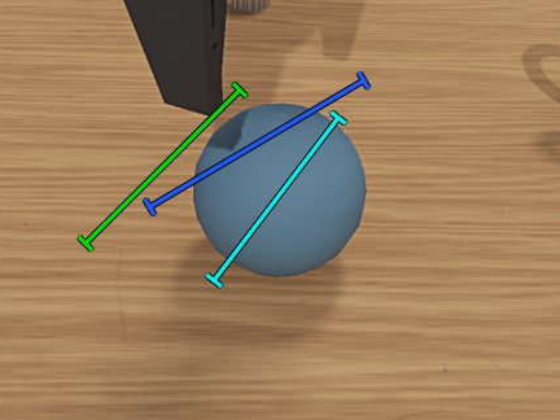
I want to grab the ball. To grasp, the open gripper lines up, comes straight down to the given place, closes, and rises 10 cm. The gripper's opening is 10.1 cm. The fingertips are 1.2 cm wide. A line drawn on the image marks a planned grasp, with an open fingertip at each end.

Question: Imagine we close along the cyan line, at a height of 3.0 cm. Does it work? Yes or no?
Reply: Yes
